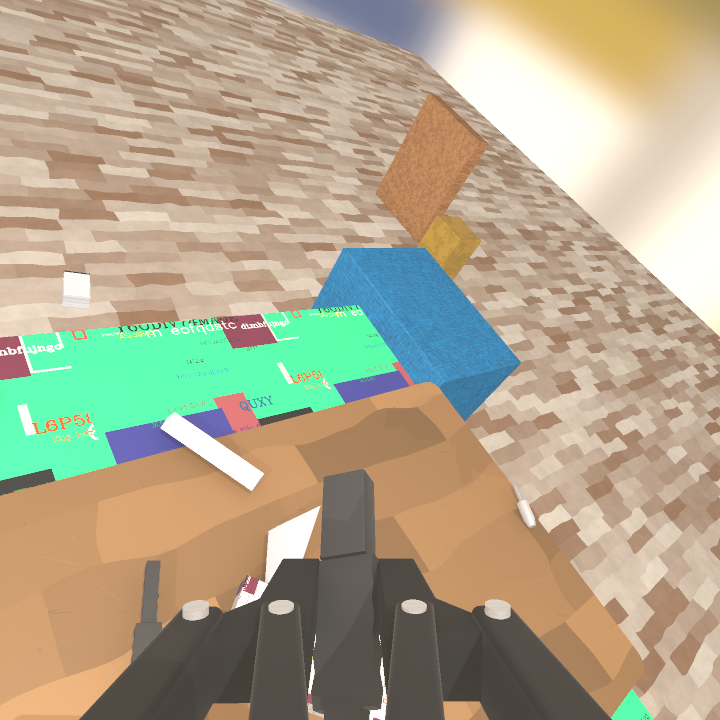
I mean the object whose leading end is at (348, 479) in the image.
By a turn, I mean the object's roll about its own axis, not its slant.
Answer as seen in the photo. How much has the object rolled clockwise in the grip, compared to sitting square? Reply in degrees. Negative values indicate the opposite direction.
-22
